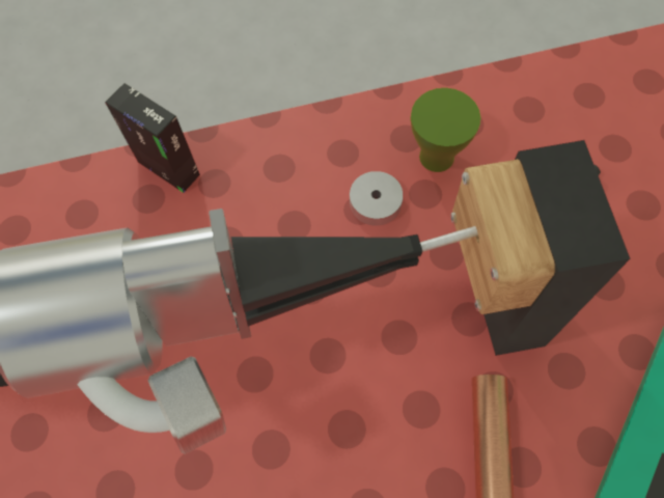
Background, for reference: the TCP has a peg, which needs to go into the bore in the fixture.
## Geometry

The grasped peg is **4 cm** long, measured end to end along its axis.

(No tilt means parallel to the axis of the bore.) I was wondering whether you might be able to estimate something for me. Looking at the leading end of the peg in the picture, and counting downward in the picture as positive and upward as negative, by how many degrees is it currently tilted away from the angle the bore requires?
-7°
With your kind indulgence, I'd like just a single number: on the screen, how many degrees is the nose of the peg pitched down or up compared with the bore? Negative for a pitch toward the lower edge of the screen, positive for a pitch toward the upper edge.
+7°
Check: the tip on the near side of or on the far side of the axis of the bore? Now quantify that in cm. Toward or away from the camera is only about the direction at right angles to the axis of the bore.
0.14 cm to the near side
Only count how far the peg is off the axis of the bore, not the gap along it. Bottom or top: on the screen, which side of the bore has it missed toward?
top
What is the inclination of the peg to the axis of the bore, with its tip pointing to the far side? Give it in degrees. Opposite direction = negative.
-4
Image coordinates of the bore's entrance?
(477, 237)
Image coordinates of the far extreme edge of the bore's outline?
(475, 237)
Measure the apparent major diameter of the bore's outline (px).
12
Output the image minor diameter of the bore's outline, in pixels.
3
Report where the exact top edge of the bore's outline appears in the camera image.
(476, 231)
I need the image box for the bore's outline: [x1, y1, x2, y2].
[475, 231, 479, 243]
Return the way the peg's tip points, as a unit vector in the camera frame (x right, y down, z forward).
[0.96, -0.29, -0.02]
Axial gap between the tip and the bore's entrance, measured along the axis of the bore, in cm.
0.05 cm
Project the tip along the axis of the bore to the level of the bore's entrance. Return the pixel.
(477, 230)
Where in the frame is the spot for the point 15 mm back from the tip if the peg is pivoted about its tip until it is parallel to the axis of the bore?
(447, 236)
